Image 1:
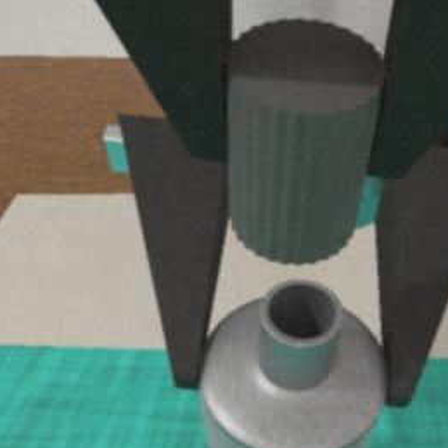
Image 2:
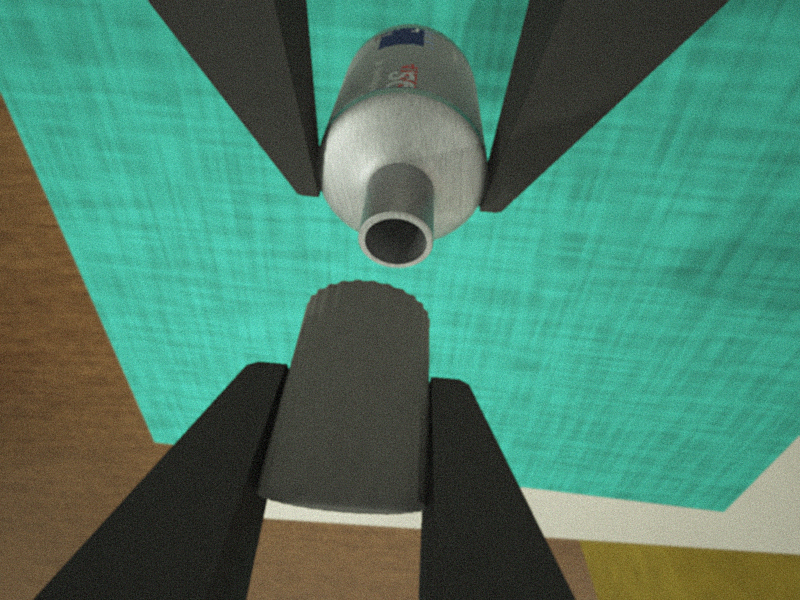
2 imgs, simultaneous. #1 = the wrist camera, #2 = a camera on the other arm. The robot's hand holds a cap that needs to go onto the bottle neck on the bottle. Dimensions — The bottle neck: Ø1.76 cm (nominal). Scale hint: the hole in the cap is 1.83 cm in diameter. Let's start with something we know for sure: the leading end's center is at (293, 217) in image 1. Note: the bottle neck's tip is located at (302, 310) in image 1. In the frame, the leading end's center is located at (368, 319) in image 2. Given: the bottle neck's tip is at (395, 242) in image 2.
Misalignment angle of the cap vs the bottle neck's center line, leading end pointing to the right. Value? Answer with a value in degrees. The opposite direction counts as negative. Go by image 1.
0
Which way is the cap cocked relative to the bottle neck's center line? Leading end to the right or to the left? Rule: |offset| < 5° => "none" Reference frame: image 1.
none
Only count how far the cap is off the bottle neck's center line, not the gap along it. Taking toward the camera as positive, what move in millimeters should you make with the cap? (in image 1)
3 mm
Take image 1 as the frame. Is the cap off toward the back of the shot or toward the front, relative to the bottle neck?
Toward the back
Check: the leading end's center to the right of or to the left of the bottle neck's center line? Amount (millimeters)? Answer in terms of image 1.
4 mm left
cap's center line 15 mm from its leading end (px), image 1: (299, 149)
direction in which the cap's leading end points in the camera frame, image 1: [-0.08, 0.54, 0.84]
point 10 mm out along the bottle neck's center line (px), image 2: (392, 275)
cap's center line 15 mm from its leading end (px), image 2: (357, 397)
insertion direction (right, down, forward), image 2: [0.06, -0.79, 0.61]
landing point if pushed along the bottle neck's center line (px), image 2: (380, 232)
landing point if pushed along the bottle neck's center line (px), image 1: (285, 298)
